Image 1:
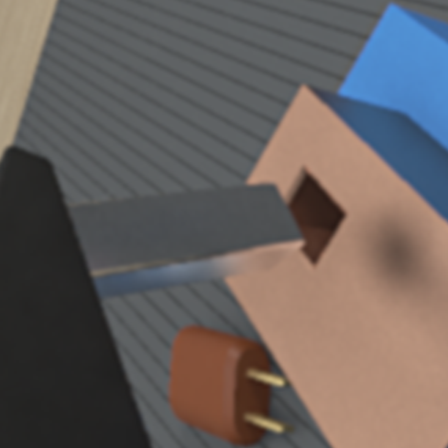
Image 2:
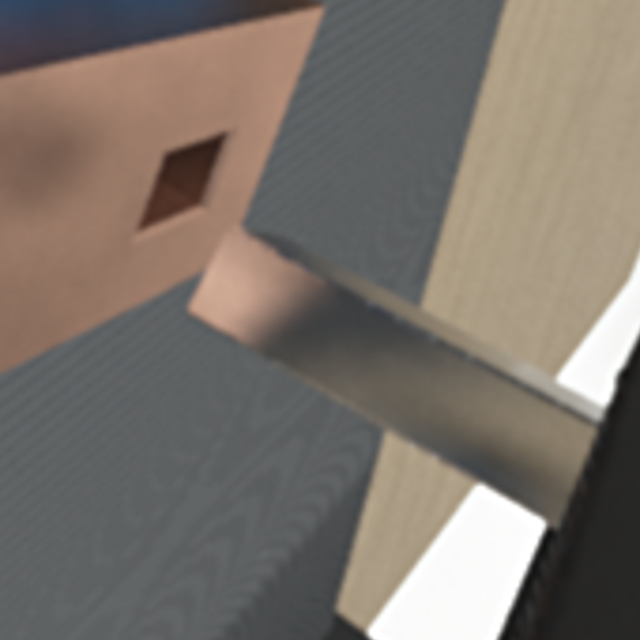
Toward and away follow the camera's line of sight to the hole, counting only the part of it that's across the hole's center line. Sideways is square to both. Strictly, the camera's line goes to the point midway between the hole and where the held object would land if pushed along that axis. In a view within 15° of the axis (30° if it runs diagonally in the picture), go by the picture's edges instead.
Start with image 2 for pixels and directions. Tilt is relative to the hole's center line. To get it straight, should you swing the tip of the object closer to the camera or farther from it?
closer

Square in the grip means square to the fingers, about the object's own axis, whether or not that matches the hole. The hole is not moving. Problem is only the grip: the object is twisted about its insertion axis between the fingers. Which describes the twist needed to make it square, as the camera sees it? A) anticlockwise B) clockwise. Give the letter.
A

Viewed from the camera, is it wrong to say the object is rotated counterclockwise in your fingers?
Yes

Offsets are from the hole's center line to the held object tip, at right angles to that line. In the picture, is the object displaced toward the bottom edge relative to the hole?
Yes

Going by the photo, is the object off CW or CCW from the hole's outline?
It's off 23° CW.

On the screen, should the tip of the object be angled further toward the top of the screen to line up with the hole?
Yes

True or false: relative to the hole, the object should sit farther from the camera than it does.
True

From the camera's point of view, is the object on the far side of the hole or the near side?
The near side
